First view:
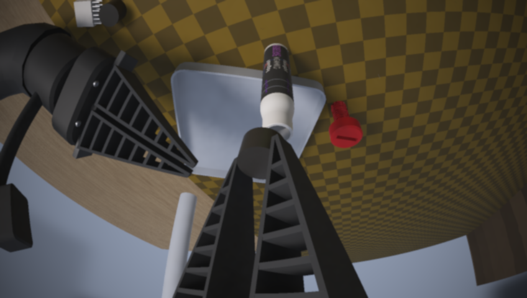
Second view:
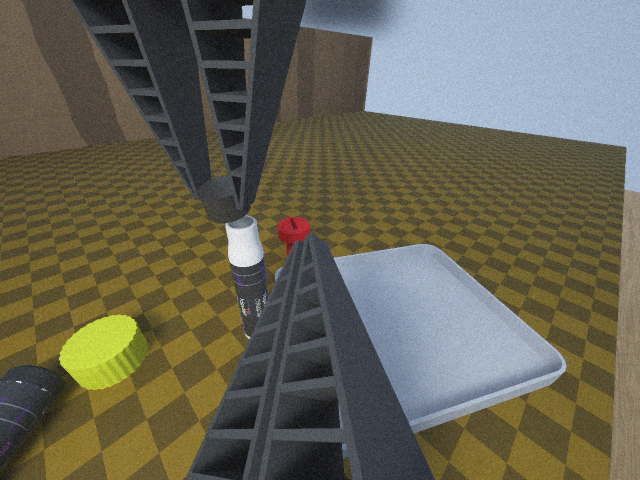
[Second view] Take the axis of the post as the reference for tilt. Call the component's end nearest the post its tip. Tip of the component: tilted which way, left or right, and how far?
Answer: 8° to the right
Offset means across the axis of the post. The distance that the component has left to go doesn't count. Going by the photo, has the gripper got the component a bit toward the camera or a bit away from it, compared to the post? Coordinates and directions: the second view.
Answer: A bit toward the camera, 9.4 mm.
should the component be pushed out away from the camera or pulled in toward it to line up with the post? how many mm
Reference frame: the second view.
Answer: pushed out away from the camera, 9.4 mm
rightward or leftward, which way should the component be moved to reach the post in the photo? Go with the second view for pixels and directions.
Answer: rightward
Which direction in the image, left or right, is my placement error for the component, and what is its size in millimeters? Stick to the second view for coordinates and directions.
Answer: Left, 5.9 mm
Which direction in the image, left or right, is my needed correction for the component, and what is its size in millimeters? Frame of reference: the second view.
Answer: Right, 5.9 mm
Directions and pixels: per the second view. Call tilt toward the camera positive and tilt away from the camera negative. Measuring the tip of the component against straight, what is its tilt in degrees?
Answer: -6°
